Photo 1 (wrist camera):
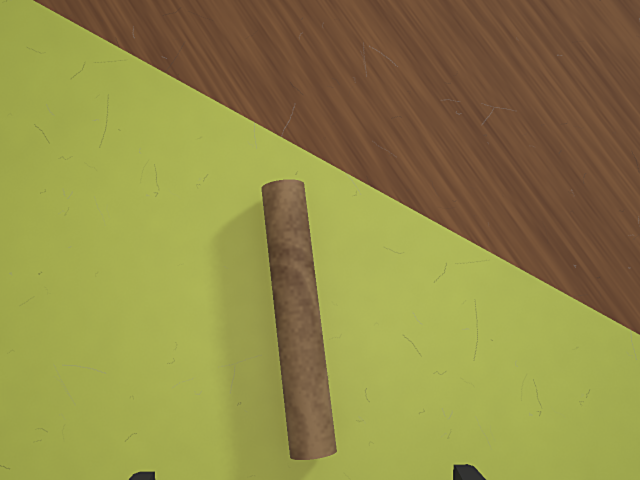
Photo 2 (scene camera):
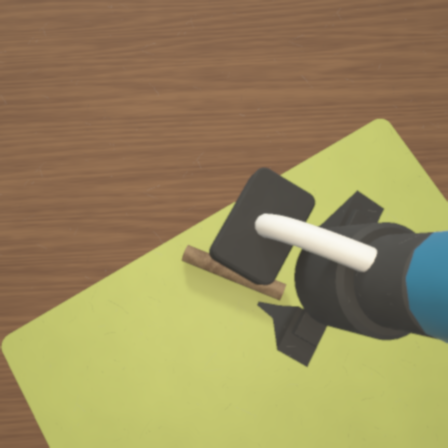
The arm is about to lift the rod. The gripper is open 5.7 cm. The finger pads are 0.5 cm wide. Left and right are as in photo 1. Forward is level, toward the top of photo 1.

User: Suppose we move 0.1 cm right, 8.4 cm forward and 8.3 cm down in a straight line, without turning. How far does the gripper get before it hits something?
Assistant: All the way
